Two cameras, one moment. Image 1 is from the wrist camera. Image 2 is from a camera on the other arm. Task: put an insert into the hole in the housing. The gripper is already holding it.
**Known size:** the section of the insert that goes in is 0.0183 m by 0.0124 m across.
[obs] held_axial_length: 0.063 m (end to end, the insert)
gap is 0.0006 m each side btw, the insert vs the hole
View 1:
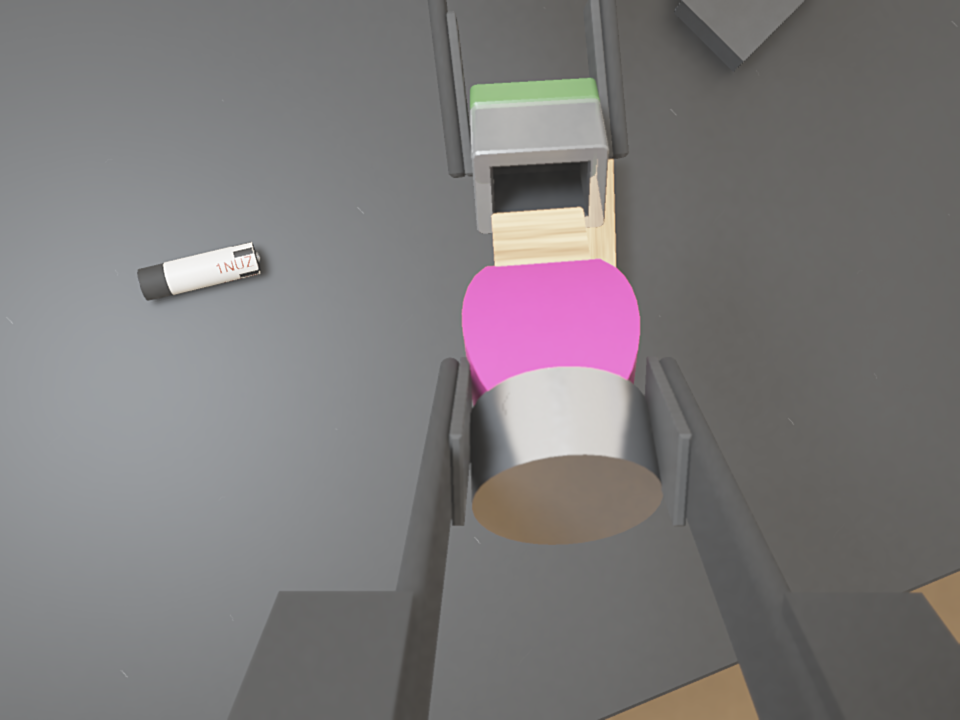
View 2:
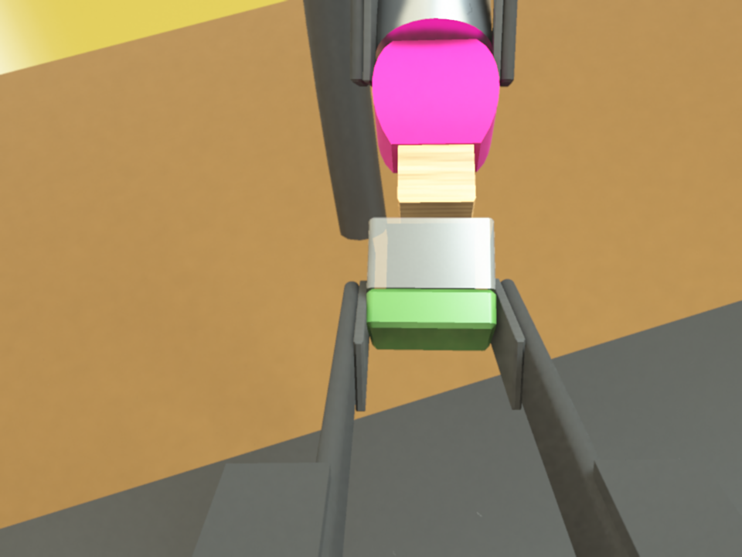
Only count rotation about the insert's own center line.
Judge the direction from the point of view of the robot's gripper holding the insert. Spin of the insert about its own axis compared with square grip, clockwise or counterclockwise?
Counterclockwise

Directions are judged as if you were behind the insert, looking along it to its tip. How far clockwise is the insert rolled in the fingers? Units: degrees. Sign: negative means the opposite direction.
-2

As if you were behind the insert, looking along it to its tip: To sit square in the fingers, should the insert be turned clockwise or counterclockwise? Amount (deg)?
Clockwise, 2°
